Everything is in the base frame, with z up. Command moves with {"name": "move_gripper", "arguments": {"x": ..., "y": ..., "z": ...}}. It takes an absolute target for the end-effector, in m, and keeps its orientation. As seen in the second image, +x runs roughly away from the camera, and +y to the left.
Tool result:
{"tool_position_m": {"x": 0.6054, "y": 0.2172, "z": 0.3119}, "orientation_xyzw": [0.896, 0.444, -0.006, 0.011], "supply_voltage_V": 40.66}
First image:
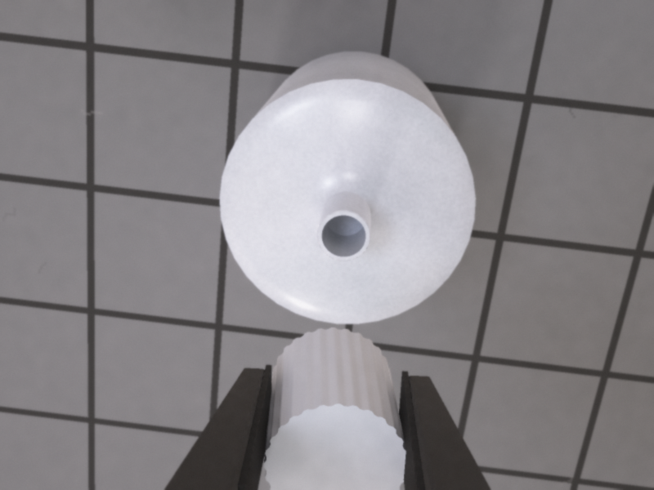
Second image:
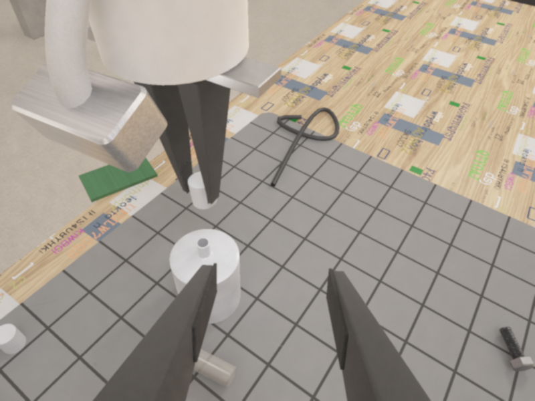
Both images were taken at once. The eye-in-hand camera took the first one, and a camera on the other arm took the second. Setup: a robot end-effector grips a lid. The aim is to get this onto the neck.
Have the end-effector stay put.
{"name": "move_gripper", "arguments": {"x": 0.6054, "y": 0.2172, "z": 0.3119}}

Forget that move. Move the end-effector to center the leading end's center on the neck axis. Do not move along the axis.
{"name": "move_gripper", "arguments": {"x": 0.5989, "y": 0.2223, "z": 0.3119}}
